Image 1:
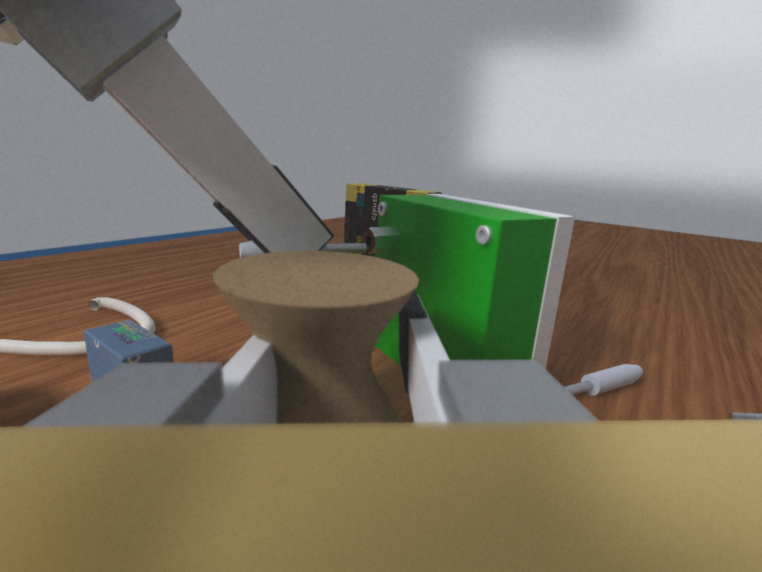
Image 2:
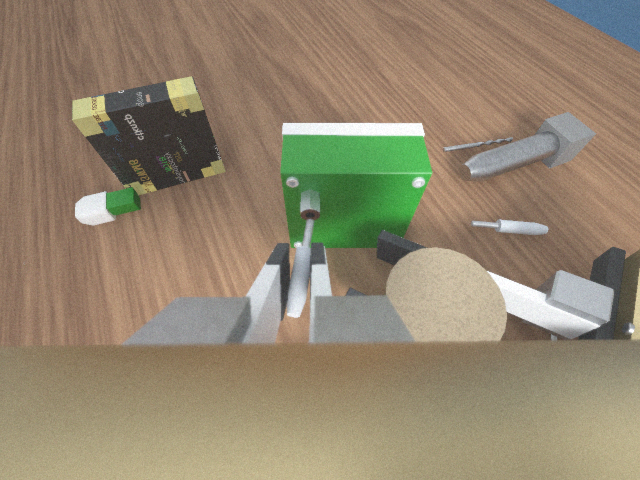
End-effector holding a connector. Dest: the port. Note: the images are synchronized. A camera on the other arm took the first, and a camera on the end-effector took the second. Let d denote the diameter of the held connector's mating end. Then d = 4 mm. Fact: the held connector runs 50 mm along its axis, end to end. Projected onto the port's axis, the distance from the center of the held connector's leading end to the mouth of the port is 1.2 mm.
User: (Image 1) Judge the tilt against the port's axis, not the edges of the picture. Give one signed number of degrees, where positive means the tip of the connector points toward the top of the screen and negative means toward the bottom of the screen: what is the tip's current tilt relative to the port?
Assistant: -2

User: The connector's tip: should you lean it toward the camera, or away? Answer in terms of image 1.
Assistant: away

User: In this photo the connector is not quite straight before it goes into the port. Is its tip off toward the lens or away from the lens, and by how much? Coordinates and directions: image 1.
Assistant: Toward the lens, 8°
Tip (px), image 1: (366, 248)
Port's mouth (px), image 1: (368, 240)
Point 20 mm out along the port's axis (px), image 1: (324, 243)
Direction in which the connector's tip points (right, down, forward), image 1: [0.92, -0.06, 0.39]
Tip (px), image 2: (310, 220)
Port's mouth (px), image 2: (310, 215)
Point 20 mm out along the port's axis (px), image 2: (309, 249)
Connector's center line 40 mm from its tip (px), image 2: (297, 293)
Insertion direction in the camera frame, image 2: [-0.01, -0.86, 0.52]
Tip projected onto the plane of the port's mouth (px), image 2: (310, 218)
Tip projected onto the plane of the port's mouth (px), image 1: (368, 247)
